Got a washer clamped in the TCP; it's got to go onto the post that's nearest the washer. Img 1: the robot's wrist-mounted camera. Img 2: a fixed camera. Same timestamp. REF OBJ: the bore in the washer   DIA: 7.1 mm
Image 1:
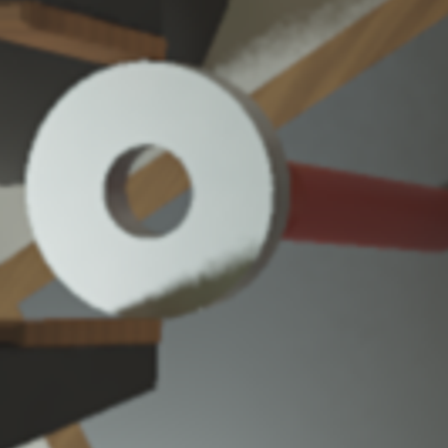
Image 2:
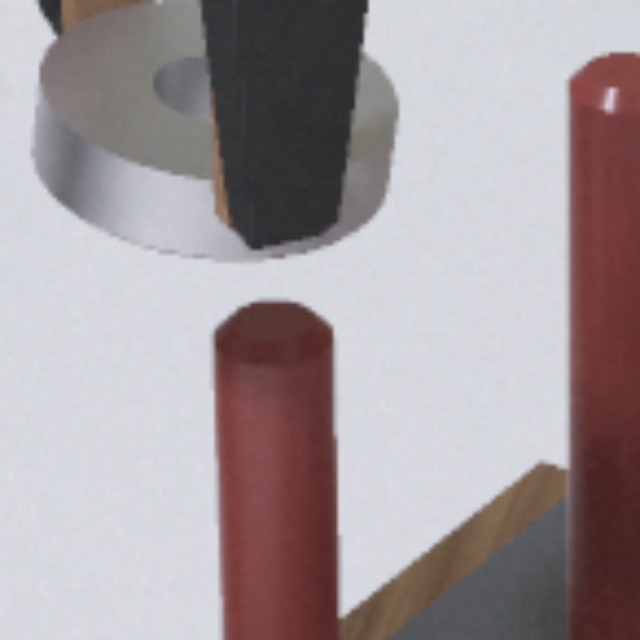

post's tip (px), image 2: [272, 320]
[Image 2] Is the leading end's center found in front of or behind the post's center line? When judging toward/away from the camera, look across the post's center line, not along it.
in front
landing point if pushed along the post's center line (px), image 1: [225, 196]
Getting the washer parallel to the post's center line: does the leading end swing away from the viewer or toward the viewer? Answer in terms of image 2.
toward
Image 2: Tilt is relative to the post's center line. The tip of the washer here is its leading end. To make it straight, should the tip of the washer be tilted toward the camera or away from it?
The tip should be tilted 3° toward the camera.
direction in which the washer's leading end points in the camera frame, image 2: [-0.16, 0.86, 0.49]
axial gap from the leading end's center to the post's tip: 10.0 mm
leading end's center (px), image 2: [210, 169]
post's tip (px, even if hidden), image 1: [262, 197]
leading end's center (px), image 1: [170, 189]
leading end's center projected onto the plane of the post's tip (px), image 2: [215, 331]
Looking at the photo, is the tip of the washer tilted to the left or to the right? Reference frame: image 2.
To the left.
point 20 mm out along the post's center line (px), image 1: [151, 183]
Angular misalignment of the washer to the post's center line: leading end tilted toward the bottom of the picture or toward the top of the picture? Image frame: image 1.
up
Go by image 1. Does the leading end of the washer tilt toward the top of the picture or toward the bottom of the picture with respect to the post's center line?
up
